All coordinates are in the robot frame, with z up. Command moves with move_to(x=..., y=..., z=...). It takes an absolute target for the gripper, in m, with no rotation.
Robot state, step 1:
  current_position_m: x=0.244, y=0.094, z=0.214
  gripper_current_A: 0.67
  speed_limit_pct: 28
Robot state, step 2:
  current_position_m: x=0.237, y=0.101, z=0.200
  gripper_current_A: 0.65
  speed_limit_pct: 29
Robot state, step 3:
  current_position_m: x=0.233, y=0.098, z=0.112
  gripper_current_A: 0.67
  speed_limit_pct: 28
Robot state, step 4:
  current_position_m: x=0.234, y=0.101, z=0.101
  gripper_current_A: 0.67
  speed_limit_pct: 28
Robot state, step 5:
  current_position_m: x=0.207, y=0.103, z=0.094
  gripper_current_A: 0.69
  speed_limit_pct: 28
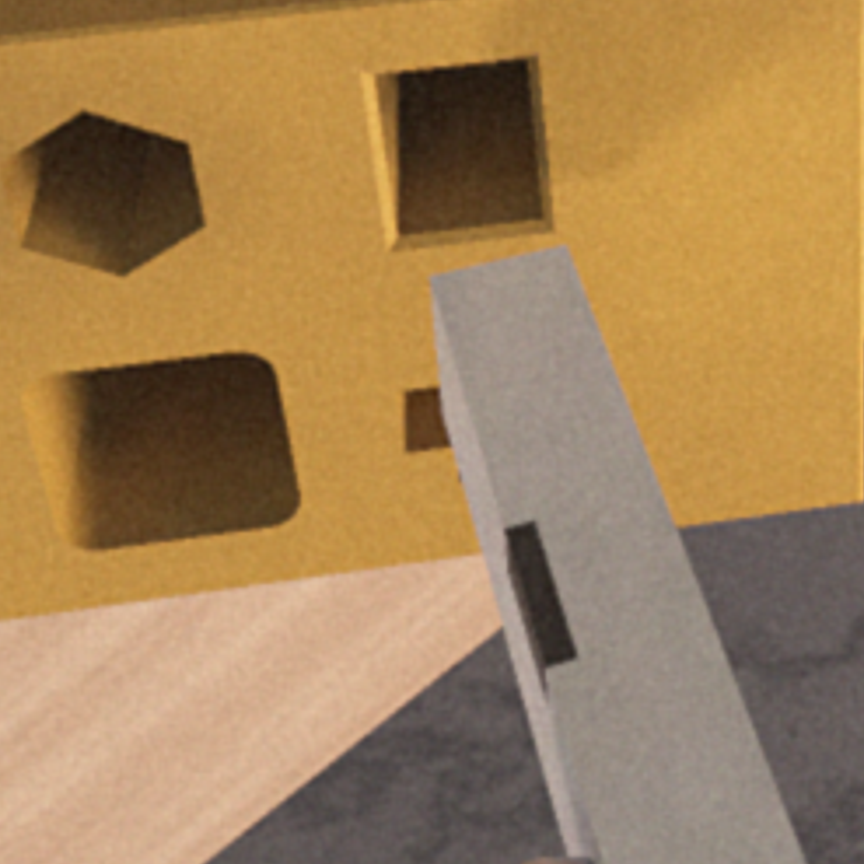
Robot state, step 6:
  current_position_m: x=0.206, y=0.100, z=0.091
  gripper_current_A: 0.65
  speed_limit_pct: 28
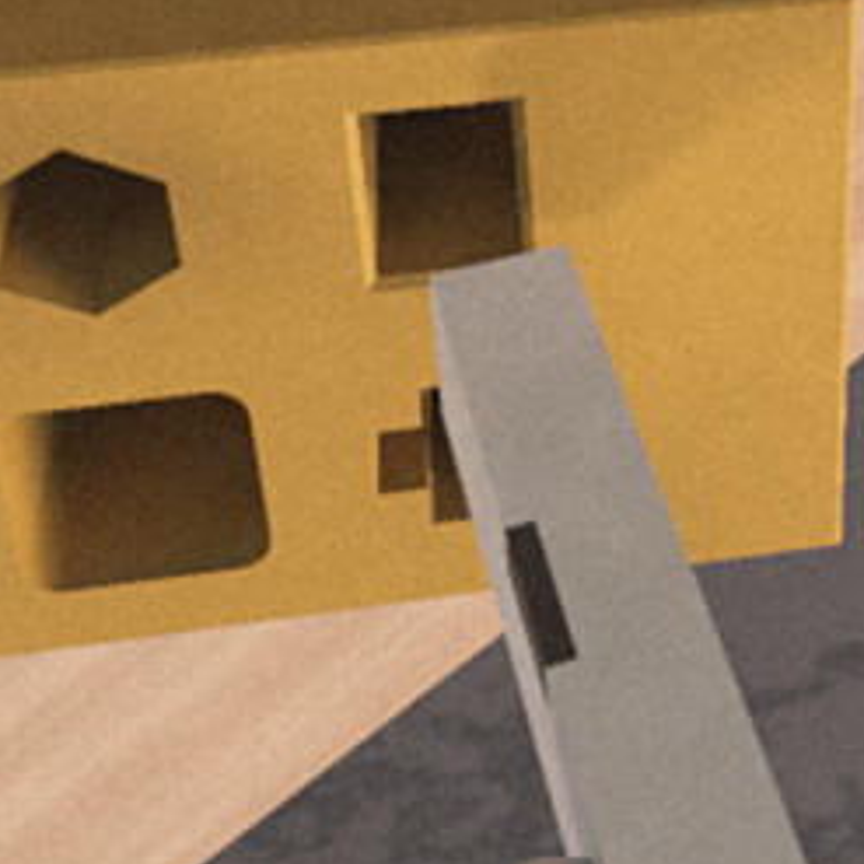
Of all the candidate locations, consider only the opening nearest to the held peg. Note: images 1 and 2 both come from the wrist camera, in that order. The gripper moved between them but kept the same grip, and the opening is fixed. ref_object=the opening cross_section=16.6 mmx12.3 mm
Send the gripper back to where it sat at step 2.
move_to(x=0.237, y=0.101, z=0.200)
